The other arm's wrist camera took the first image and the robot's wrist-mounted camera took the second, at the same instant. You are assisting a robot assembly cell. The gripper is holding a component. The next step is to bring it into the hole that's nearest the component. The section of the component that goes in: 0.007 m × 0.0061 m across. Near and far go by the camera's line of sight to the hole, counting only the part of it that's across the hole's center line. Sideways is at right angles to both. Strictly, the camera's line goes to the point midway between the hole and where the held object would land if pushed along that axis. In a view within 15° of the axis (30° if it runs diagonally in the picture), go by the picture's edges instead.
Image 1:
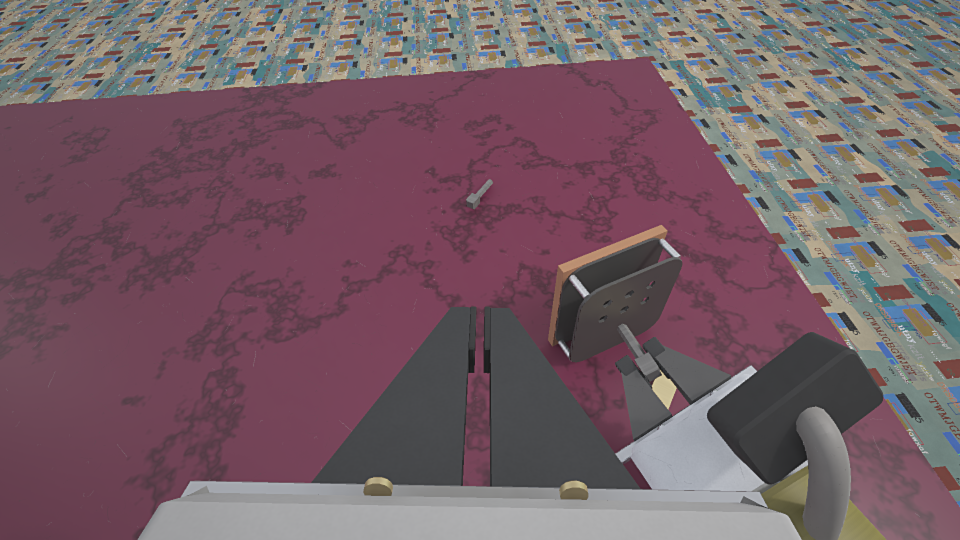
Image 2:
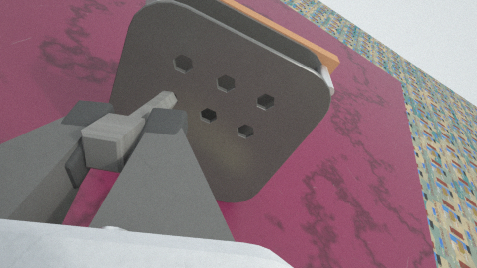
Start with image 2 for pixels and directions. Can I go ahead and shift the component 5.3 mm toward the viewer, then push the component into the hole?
Not yet. Swing the component's tail end 12° to the right and 12° away from the viewer, pivoting on its tip. Turn it 22° clockwise, as seen from its tail end. Then make that move, and slide it straight in.
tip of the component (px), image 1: (621, 327)
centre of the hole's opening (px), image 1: (607, 303)
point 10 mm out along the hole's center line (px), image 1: (615, 314)
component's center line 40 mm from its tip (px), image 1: (650, 370)
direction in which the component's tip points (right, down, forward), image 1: [-0.22, -0.58, 0.79]
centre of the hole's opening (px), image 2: (183, 64)
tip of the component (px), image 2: (168, 99)
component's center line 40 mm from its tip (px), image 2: (110, 146)
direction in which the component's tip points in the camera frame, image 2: [0.15, -0.39, 0.91]
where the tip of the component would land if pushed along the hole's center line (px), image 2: (179, 74)
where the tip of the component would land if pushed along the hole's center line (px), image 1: (606, 308)

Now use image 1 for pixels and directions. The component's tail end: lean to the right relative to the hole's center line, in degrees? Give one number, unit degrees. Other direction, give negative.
-4

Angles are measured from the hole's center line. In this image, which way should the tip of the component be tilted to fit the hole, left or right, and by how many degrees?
Left, 4 degrees

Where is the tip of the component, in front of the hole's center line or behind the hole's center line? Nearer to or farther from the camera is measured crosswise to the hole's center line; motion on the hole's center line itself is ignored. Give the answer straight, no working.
behind
